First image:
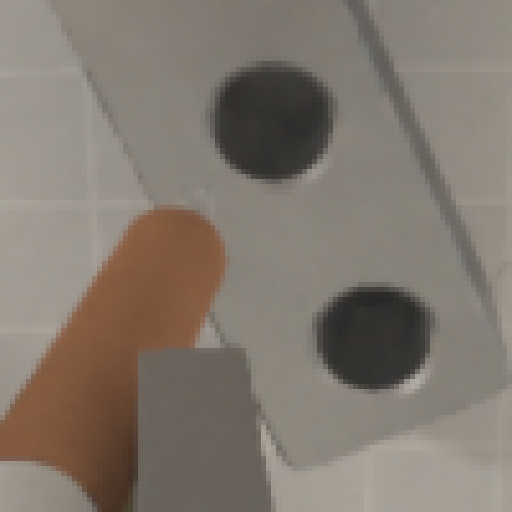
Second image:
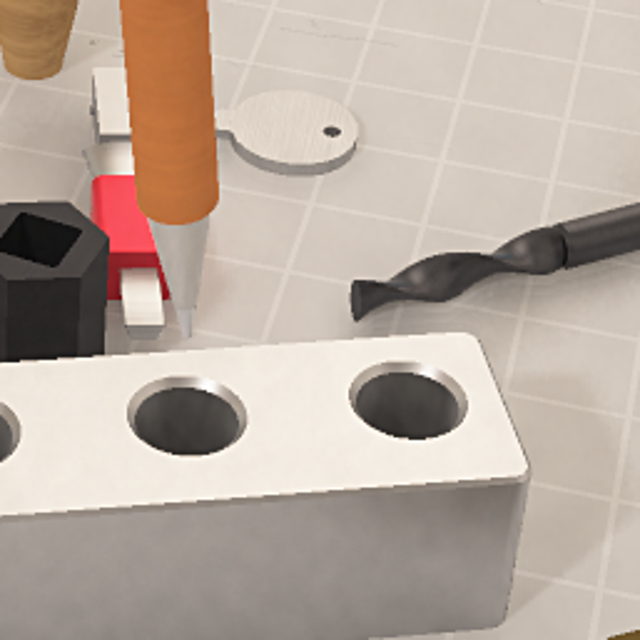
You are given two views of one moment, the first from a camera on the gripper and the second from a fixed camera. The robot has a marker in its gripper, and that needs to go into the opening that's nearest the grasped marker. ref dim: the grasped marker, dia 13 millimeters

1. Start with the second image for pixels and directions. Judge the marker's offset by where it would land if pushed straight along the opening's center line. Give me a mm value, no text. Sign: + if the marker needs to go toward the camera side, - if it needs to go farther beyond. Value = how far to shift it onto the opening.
-8
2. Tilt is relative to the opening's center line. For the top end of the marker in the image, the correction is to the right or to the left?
right
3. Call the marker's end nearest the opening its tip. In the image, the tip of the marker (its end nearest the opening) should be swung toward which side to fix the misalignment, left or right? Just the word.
left
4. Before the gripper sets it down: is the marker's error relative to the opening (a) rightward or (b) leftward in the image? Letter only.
b
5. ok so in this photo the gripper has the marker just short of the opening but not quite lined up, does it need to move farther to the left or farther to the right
farther to the right
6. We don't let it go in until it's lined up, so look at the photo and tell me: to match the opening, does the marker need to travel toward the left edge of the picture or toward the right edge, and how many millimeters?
Toward the right edge, 1 mm
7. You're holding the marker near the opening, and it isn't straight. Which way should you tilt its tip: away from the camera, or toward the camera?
toward
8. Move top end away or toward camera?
away
